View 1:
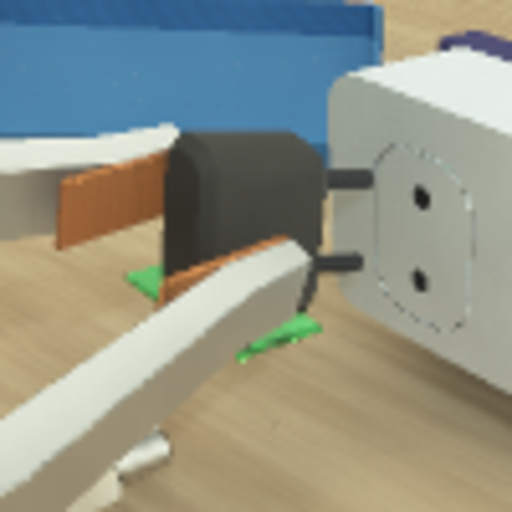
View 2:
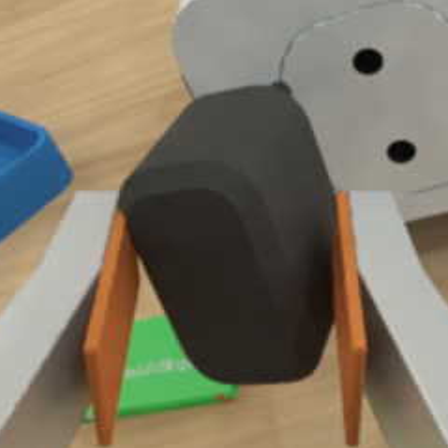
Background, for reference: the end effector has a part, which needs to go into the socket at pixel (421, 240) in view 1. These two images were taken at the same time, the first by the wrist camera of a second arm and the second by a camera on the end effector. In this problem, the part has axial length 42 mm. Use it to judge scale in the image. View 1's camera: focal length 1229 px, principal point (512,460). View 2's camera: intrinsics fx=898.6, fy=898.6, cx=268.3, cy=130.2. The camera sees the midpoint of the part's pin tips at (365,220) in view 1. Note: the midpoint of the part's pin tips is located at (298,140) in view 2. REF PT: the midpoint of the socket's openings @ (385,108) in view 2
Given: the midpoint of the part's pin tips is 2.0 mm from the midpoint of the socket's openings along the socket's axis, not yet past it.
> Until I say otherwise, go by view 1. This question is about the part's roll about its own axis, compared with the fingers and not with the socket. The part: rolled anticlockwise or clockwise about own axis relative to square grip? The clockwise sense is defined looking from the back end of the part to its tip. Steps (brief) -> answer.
Across its tip, its midline runs from (359,270) to (371,168)
Square in the fingers, that would run from (350,261) to (381,177)
So it's rolled about 20° anticlockwise
Final answer: anticlockwise
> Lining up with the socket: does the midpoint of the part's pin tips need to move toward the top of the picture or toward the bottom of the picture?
down
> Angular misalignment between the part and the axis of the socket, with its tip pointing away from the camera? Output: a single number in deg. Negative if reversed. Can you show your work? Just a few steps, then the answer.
If it were straight, the part would be seen about 54° from end-on
It's seen about 59° from end-on
Its back end leans 59 - 54 = 5° further from the camera, so its tip points nearer to the camera
Final answer: -5
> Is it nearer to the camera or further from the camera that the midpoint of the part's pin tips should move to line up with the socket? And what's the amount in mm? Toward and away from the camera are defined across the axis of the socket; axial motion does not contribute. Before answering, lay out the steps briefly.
View 1: tip at (365,220), socket at (421,240)
View 2: tip at (298,140), socket at (385,108)
Let g be the gap along the axis, d the offset away from view 1's camera, and s the offset downward in view 1
s ≈ -7.6 mm
In view 1 it looks 10.0 mm out along the axis: 0.79 g + 0.62 d + 0.01 s = 10.0
In view 2 it looks -15.1 mm across the axis (right is positive): -0.71 d + 0.7 s = -15.1
Solving: g = 1.9 mm, d = 13.8 mm
Final answer: nearer, 13.8 mm
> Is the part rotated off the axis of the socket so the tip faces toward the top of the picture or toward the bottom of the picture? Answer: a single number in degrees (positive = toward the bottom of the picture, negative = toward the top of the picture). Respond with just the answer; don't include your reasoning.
+13
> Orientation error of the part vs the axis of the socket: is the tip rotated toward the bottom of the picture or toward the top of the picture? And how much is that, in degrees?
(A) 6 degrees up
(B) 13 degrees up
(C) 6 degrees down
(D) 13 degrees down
D
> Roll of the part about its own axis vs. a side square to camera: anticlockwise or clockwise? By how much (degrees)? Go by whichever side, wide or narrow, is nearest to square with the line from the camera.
clockwise, 22 degrees
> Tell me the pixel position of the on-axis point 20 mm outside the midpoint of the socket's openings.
(347,266)
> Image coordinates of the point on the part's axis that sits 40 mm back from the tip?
(190,229)
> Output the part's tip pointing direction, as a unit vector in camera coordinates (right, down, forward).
[0.79, -0.16, 0.59]
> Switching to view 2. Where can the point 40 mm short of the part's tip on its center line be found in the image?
(219,281)
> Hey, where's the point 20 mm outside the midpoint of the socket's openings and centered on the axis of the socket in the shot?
(389,179)
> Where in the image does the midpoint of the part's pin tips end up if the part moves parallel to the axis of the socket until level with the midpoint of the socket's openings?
(299,134)
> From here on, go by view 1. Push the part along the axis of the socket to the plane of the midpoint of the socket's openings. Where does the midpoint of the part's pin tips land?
(372,218)
